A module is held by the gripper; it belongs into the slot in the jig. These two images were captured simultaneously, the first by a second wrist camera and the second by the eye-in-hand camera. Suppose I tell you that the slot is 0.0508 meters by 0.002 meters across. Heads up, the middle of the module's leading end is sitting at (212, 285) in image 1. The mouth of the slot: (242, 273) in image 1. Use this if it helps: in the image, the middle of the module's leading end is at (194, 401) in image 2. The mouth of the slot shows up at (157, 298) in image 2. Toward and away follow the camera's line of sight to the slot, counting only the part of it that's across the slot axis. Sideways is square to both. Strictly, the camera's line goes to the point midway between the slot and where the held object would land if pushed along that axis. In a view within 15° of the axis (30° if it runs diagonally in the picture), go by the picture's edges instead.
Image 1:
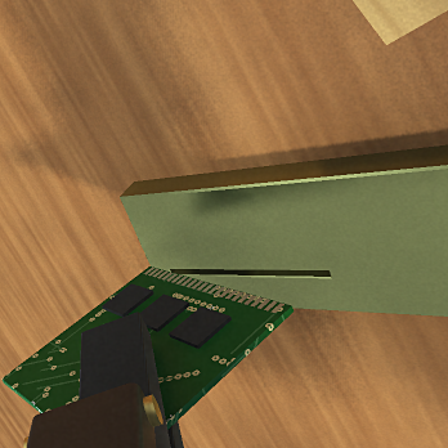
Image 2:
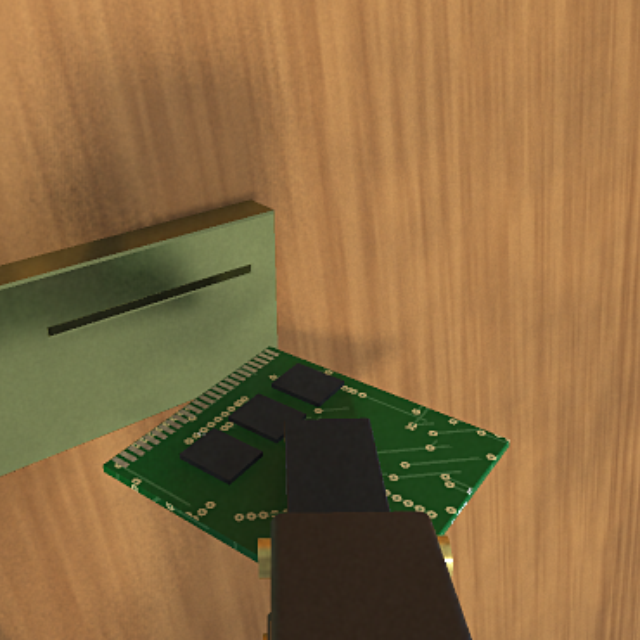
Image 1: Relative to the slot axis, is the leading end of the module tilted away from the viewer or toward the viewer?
Toward

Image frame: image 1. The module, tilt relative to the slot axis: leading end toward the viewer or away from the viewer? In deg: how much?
Toward, 10°

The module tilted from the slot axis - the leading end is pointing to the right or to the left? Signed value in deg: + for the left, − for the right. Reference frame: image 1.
-14

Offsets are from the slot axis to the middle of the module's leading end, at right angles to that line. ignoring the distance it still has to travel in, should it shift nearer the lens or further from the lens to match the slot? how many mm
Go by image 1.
further from the lens, 12.9 mm

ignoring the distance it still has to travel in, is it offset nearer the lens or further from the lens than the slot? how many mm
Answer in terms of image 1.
nearer the lens, 12.9 mm

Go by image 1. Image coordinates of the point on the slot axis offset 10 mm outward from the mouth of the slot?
(229, 294)

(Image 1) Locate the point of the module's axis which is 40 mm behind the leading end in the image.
(99, 378)

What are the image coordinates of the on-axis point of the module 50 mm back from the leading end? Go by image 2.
(422, 509)

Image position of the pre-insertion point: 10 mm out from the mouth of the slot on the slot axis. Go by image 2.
(180, 315)

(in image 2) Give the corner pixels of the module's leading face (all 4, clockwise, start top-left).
(104, 462), (267, 346), (267, 353), (105, 469)

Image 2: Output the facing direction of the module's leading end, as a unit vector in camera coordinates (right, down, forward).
[-0.78, -0.23, 0.58]

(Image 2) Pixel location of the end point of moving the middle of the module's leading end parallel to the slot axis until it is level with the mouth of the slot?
(142, 356)

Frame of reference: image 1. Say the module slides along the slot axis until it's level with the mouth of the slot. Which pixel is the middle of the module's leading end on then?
(243, 236)

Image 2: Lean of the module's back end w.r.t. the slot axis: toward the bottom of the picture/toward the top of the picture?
Up

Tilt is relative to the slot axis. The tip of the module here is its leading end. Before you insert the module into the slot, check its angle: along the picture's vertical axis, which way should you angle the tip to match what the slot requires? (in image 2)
Up
